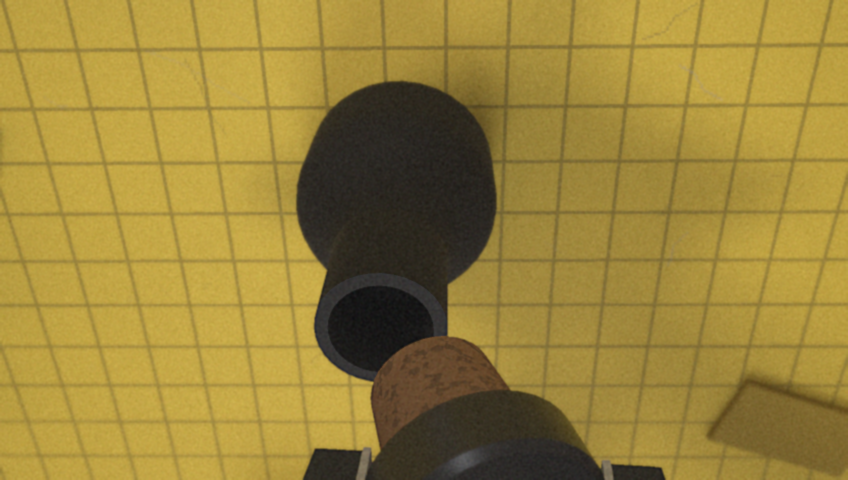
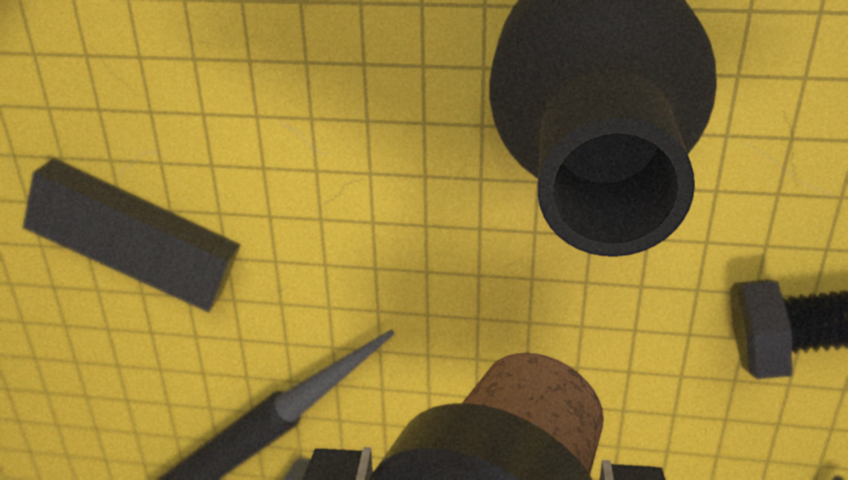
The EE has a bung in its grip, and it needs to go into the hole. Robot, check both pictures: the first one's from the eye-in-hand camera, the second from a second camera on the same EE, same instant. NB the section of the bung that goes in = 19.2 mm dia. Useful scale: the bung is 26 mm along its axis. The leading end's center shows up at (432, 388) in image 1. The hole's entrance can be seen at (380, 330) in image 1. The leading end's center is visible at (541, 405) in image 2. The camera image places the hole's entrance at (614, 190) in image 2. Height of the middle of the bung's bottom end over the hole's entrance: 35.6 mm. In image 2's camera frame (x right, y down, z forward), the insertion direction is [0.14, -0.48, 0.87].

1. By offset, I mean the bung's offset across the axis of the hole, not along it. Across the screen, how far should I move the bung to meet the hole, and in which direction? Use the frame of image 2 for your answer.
12.3 mm to the right
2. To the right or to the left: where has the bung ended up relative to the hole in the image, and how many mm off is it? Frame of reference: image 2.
To the left, 12.3 mm
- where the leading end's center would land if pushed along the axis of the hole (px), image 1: (435, 256)
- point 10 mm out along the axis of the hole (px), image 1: (376, 363)
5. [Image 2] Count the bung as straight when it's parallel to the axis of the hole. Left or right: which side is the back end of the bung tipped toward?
Left
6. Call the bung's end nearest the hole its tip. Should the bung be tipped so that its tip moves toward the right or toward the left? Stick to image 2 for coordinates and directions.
Its tip should move toward the left.
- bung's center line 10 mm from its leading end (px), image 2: (516, 454)
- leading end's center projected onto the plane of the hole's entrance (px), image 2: (545, 270)
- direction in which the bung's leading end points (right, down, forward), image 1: [-0.28, -0.46, 0.84]
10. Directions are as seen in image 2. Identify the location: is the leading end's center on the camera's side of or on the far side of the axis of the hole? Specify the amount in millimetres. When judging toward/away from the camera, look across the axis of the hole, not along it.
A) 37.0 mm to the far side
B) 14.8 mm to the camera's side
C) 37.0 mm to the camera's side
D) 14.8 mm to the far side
D
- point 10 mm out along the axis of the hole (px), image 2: (618, 218)
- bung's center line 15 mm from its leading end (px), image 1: (466, 467)
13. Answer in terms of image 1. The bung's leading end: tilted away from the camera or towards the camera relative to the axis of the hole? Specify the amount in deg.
away, 2°
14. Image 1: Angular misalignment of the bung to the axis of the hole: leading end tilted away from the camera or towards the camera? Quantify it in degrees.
away, 2°
